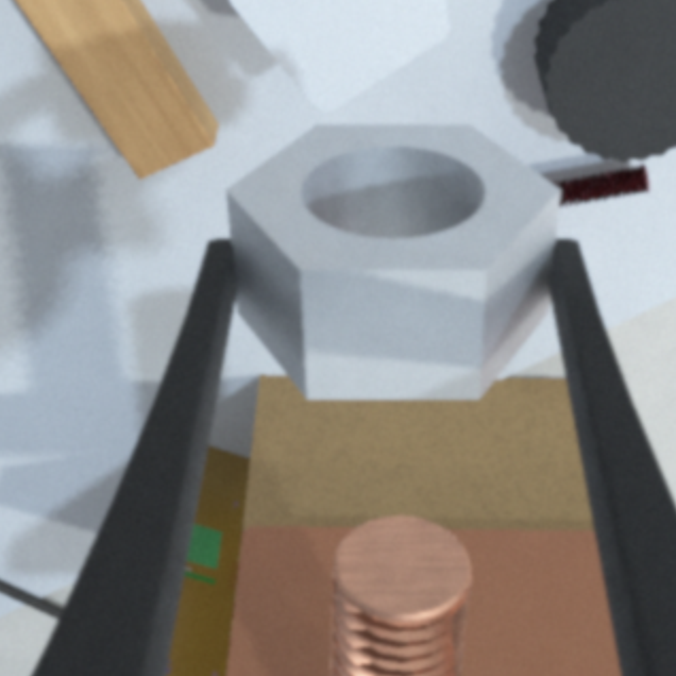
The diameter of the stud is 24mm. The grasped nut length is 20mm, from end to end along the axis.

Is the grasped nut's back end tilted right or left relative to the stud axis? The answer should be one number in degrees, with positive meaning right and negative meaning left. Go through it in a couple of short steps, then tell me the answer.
Leading end at [393, 314]
20 mm back along its center line: [393, 192]
If it were straight, that would be at [399, 192]
The difference has a component of 6.6 px left
At about 7.53 px/mm, that's 6.6 / 7.53 = 0.9 mm
Its back end leans asin(0.9 / 20) = 3° that way, so its leading end points right
Answer: -3
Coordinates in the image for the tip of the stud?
[402, 562]
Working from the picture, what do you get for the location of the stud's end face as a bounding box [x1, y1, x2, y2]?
[338, 516, 467, 614]
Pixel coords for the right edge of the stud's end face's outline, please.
[467, 567]
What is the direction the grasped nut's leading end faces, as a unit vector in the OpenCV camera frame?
[0.00, 0.82, 0.57]
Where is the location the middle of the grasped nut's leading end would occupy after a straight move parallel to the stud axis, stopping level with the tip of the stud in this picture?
[379, 561]
